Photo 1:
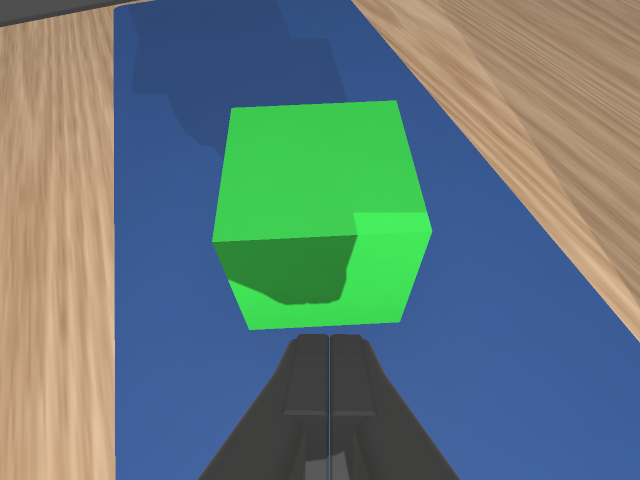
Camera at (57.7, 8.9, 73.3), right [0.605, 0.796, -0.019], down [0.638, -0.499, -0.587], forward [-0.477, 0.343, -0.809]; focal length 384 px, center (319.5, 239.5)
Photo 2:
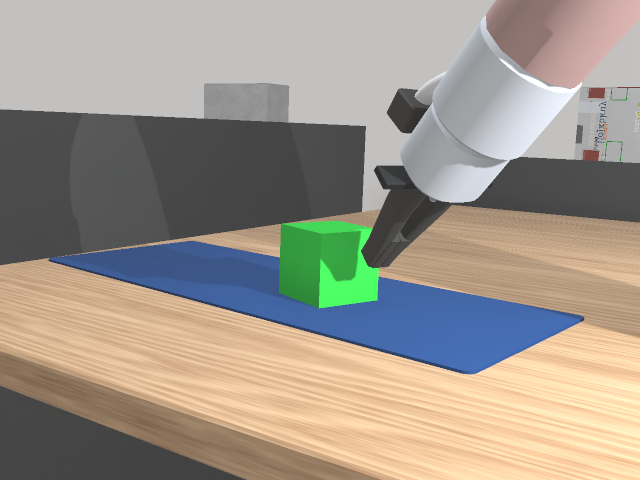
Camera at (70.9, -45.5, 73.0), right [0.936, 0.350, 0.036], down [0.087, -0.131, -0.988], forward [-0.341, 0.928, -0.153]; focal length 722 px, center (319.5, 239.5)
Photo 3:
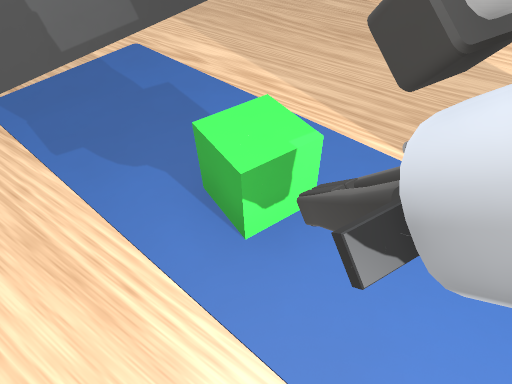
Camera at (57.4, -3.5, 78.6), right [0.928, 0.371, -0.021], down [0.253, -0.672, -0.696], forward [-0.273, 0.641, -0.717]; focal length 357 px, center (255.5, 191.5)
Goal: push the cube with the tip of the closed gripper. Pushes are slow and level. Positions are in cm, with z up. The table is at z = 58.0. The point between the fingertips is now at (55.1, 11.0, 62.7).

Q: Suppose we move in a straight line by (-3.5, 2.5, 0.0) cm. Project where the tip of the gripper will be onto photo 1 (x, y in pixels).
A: (323, 241)

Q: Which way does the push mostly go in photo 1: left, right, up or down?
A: up

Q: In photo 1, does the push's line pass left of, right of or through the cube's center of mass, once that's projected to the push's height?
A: Through it

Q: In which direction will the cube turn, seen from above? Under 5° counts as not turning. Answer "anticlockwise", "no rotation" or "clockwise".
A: no rotation

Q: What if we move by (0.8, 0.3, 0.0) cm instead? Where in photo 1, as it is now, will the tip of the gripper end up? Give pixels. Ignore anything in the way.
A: (356, 388)

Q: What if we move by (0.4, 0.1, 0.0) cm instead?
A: (341, 380)

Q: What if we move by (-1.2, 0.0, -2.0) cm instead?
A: (307, 360)

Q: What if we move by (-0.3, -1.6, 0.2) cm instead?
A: (272, 396)

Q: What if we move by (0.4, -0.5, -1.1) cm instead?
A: (324, 401)

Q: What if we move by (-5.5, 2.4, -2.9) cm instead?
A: (295, 254)

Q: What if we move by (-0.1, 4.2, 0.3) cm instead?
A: (435, 280)

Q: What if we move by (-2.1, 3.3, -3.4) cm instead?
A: (361, 304)
